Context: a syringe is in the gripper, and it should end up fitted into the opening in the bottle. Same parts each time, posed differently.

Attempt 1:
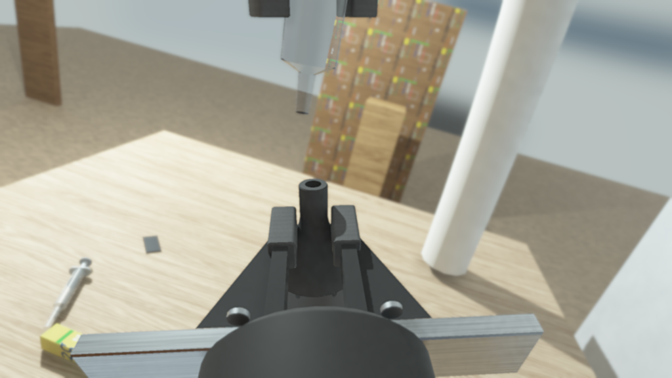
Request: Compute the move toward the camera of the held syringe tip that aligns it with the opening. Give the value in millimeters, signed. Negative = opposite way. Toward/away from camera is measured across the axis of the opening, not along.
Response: -1.3

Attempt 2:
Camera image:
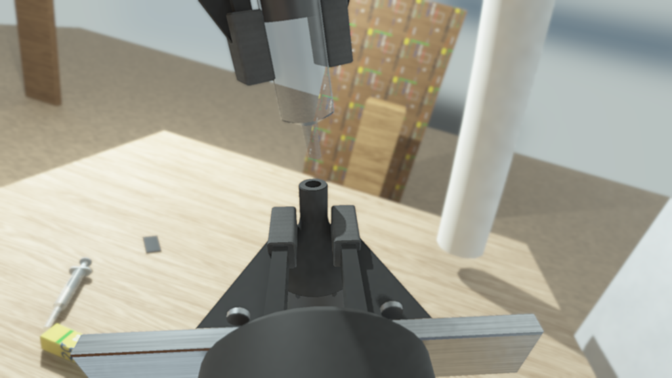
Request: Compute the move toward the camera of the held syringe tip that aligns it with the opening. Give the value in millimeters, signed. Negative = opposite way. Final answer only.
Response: -1.6

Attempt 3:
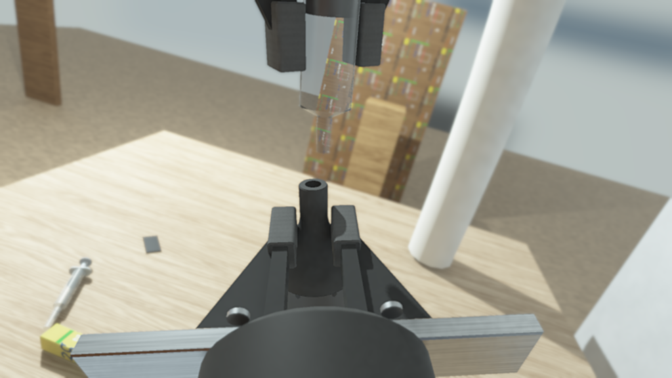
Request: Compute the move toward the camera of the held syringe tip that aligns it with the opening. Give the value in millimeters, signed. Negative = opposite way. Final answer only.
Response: 1.9

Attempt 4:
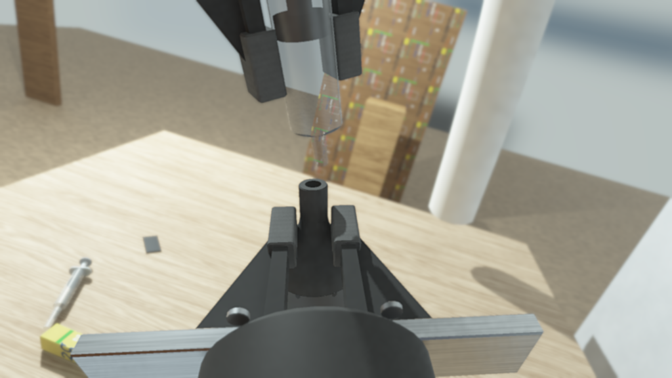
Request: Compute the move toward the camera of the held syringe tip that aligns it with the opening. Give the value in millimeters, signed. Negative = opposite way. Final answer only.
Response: 2.5

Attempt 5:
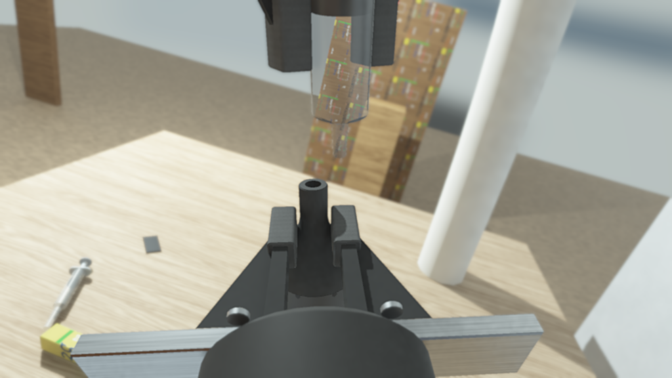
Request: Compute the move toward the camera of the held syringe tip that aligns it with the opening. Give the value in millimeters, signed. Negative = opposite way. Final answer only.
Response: -4.6

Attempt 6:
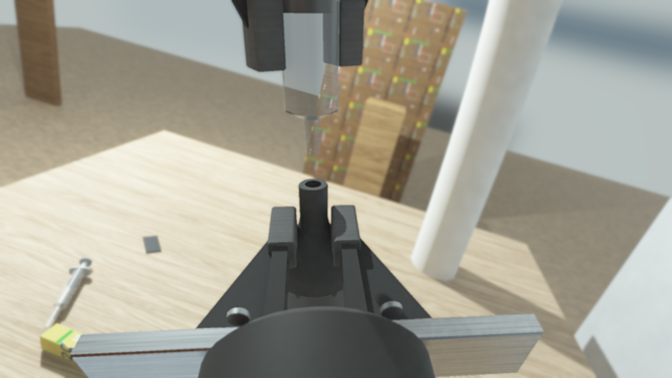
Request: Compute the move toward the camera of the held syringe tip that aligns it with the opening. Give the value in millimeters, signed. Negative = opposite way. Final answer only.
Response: 0.0

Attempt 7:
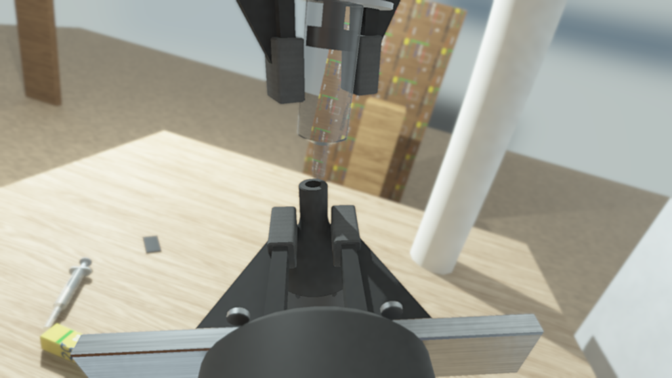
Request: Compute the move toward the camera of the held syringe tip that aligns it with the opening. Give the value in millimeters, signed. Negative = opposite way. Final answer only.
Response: 2.6
